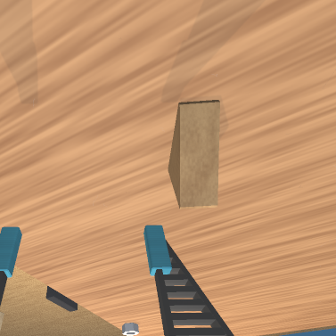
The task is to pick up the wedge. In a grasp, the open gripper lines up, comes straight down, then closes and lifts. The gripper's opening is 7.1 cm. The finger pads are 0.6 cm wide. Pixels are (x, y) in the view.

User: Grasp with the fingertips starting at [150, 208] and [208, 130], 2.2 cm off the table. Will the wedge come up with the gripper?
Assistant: No.
